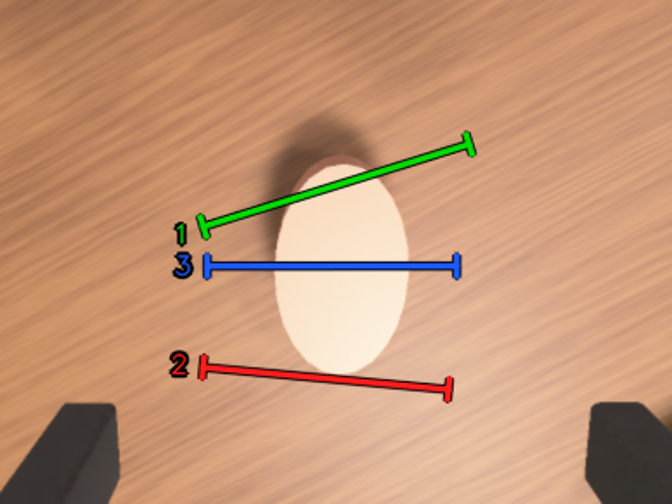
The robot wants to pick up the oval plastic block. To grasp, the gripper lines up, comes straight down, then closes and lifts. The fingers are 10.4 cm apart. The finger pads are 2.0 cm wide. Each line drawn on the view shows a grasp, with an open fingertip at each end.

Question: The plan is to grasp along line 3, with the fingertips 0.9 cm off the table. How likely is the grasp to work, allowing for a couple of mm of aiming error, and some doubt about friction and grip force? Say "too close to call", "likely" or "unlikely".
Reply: likely
